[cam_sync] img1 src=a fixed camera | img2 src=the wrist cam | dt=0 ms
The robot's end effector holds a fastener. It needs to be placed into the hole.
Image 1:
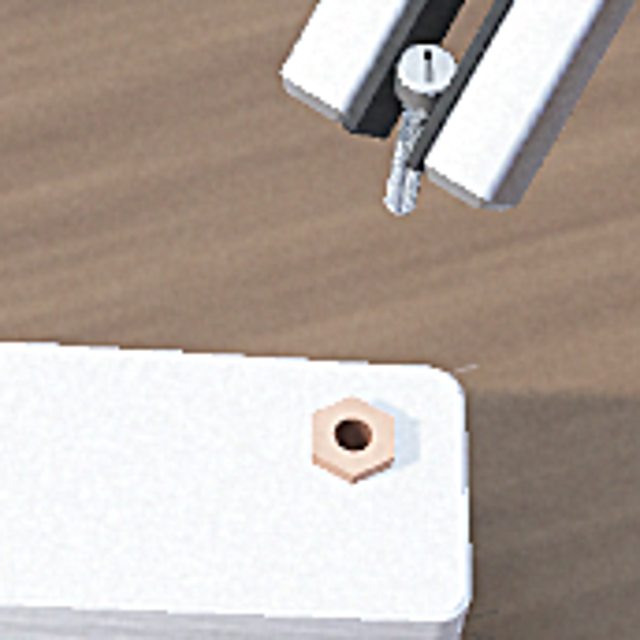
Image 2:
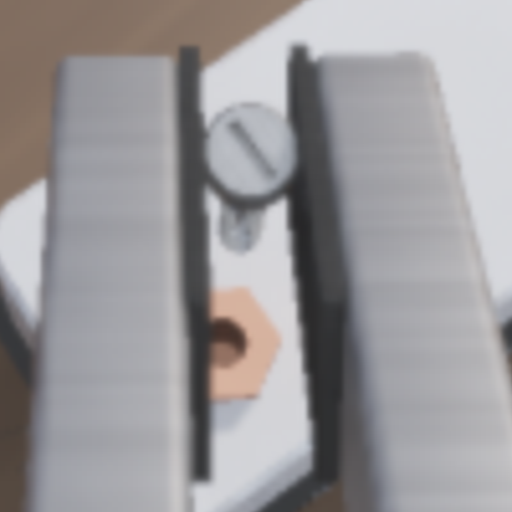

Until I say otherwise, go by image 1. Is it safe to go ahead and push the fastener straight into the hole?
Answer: Yes. It's lined up and straight, so push it straight in.
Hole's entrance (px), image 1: (353, 434)
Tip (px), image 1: (400, 202)
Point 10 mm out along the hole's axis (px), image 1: (362, 387)
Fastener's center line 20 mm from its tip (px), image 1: (426, 77)
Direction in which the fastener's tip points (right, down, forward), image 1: [-0.25, 0.44, 0.86]
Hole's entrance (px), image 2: (223, 342)
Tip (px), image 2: (239, 231)
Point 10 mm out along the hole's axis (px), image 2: (226, 322)
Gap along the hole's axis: 44.6 mm
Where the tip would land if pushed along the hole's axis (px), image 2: (222, 342)
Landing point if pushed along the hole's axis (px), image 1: (353, 435)
